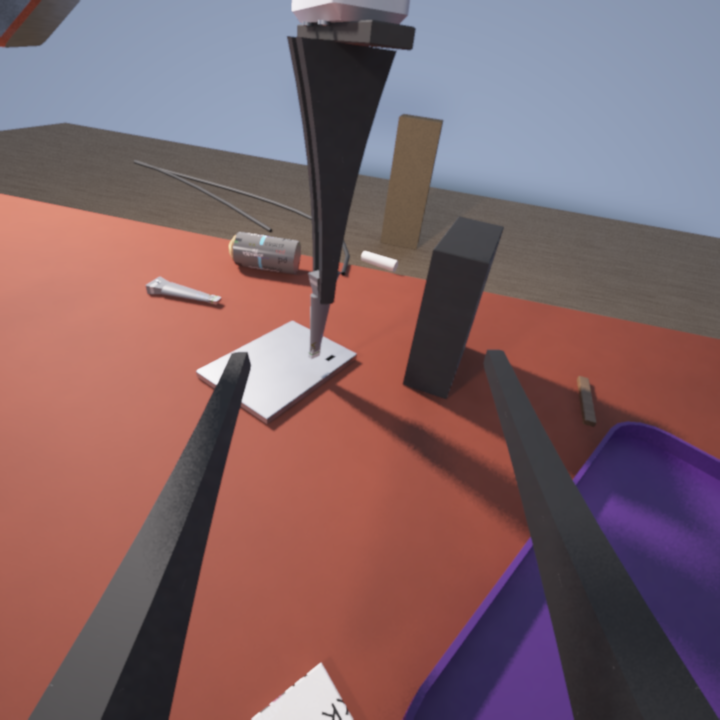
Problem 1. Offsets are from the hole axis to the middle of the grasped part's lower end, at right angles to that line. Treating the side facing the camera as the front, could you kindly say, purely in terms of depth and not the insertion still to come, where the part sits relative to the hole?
In front of it

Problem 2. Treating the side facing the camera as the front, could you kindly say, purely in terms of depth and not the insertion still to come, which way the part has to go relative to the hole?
Toward the back

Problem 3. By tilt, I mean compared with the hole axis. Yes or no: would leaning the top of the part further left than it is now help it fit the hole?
yes

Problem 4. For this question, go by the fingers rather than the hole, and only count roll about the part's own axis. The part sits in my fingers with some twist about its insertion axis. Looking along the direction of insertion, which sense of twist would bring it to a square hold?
Clockwise

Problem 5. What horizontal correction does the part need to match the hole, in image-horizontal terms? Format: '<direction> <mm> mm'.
right 11 mm

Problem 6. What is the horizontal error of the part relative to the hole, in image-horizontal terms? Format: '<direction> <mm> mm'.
left 11 mm

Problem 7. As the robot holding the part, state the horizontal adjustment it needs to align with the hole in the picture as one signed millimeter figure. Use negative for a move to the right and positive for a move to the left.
-11 mm
